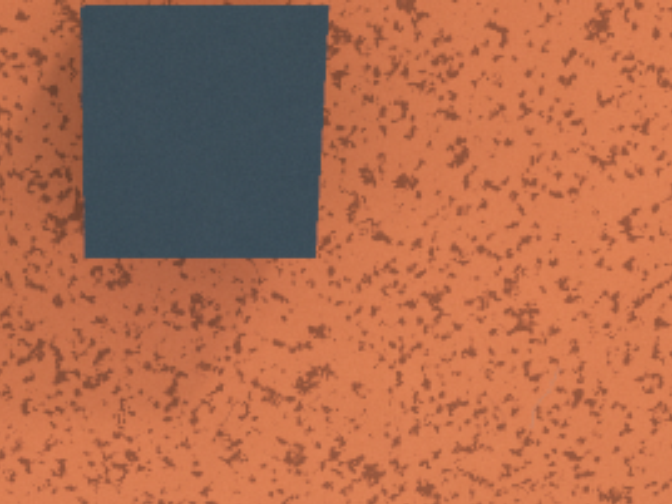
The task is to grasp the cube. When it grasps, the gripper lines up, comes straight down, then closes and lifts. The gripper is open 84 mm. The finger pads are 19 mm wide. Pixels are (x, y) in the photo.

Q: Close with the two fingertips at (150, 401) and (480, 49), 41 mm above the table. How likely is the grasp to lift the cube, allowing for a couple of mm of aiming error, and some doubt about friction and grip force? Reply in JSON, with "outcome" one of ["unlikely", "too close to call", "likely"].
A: {"outcome": "unlikely"}
